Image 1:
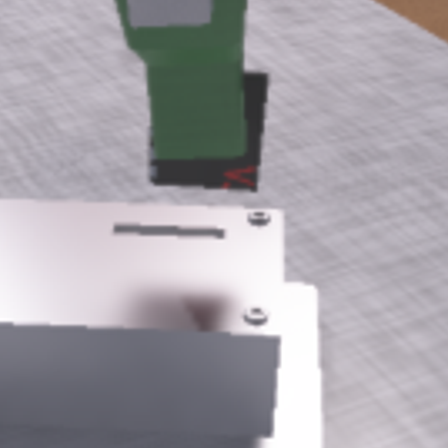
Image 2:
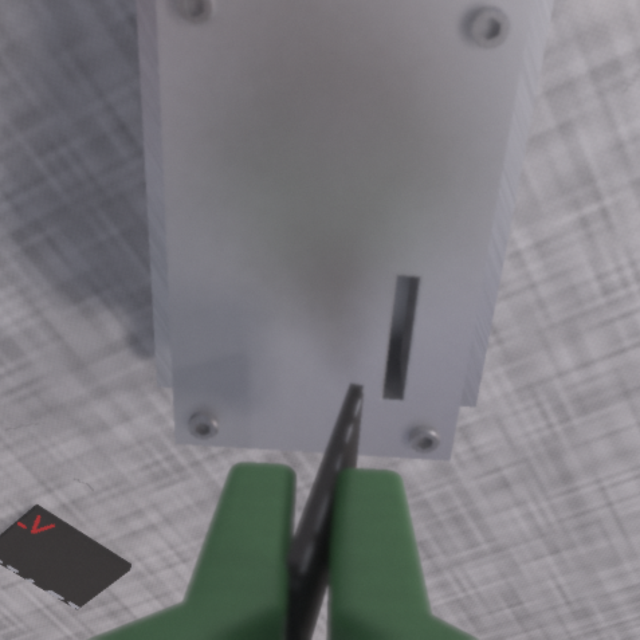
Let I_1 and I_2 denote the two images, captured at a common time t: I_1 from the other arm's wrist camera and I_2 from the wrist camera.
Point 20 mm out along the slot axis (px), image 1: x=170, y=156
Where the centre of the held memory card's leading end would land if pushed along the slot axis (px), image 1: x=201, y=249

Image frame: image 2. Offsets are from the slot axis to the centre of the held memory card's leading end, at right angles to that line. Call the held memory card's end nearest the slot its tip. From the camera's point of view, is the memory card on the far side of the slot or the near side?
The far side

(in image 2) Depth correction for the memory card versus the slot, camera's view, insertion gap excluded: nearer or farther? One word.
nearer
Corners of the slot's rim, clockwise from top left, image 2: x=397, y=276, x=420, y=278, x=403, y=401, x=382, y=400
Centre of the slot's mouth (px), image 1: x=169, y=231
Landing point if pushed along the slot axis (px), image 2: x=352, y=375

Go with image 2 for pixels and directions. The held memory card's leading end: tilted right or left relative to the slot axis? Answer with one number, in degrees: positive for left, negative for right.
-13
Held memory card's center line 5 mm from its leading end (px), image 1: x=204, y=168
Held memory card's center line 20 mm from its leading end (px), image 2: x=317, y=547
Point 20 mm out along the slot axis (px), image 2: x=407, y=421
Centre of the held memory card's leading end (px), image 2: x=352, y=443
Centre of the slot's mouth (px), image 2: x=400, y=341
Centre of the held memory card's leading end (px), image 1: x=202, y=185
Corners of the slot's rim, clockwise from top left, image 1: x=115, y=224, x=225, y=229, x=224, y=237, x=113, y=233
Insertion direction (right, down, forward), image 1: [-0.03, 0.79, 0.61]

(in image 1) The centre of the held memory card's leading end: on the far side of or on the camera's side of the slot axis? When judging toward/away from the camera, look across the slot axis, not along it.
Camera's side

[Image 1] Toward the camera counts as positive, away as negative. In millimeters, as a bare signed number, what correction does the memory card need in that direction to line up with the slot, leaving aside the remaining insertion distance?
-8.0

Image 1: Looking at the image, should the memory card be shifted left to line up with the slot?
Yes

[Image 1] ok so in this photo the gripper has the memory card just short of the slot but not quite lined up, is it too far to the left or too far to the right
too far to the right
